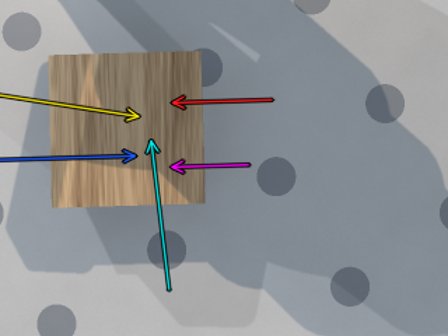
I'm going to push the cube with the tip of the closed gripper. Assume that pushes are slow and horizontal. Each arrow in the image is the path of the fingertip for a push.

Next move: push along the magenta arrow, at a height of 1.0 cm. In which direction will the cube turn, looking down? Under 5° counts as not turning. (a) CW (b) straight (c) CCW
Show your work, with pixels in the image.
The push goes from [248, 164] to [171, 167].
In the image, it goes mostly left.
The center of mass is at [134, 130].
The push's line passes below the center of mass.
Pushing left, below the center of mass, turns it clockwise.
Answer: a
